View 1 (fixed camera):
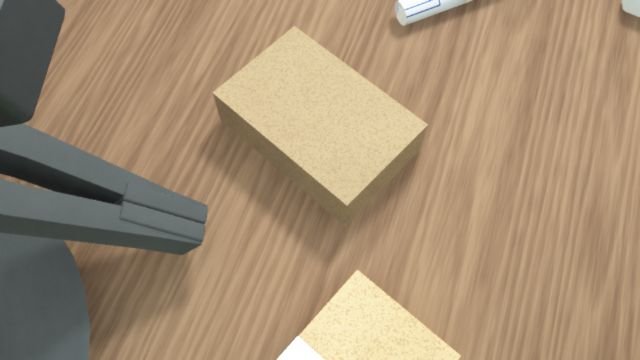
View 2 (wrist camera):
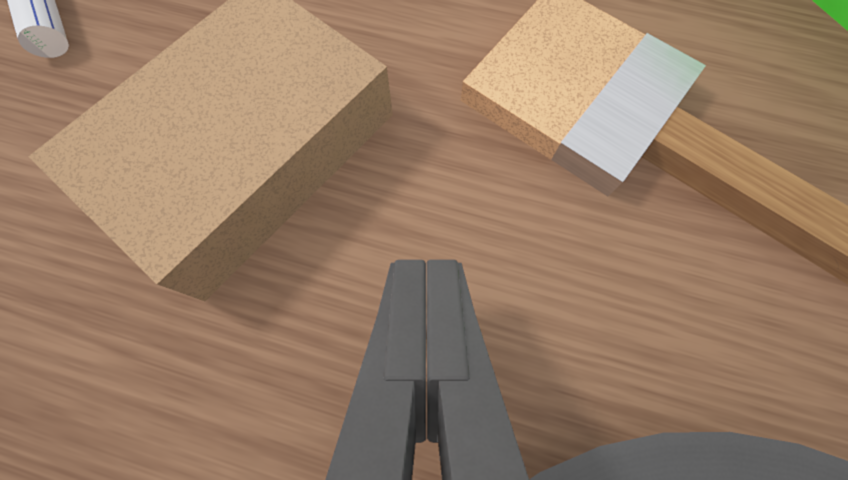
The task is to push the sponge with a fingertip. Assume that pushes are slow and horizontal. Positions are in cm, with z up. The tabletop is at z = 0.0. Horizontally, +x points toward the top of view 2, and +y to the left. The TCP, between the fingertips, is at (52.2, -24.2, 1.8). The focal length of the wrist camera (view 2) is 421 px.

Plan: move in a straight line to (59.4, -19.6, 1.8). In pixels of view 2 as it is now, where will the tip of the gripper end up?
(300, 99)

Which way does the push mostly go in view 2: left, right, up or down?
up

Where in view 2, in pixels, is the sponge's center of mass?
(232, 133)

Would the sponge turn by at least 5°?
Yes.
